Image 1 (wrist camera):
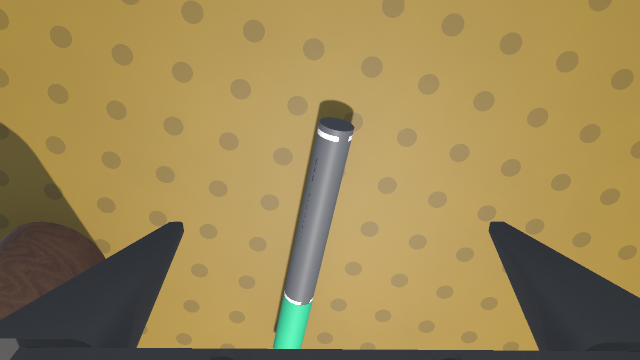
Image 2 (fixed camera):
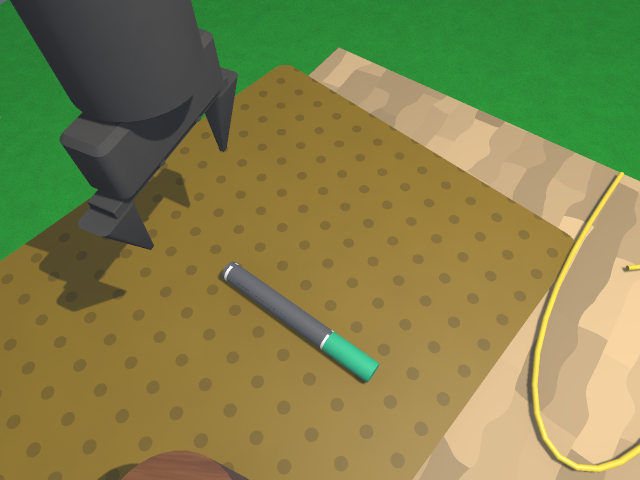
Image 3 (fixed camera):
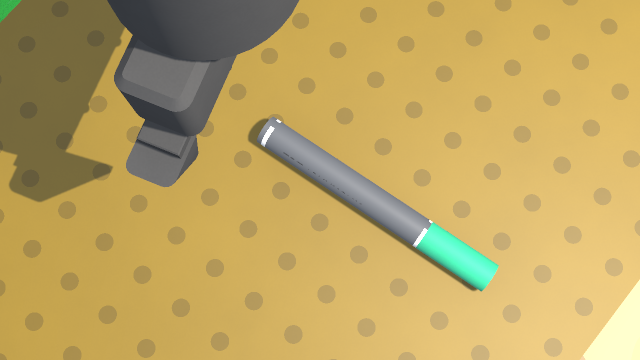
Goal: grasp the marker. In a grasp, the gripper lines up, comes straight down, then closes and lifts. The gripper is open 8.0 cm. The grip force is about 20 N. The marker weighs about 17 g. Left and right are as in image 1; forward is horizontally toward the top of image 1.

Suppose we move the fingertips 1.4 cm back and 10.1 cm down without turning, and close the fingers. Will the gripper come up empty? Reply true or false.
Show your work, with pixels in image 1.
Open fingertips: [247, 134] and [421, 133]
Their height above the table: 0.5 cm
Way in: clear.
The fingers overlap it by 1.1 cm from their tips.
Width at the pads: 1.6 cm
Once gripped, the pads press on it about 10° from head-on.
Weight: about 17 g
Center of mass: [308, 250], 6.5 cm horizontally from the middle of where it's gripped
The pads can hold that.
Answer: false

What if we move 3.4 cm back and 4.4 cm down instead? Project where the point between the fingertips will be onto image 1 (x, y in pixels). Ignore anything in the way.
[333, 241]

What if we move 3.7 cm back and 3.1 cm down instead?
[333, 268]

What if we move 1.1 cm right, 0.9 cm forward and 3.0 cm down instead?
[371, 150]

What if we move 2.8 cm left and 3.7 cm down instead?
[249, 165]

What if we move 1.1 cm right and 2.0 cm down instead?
[373, 191]
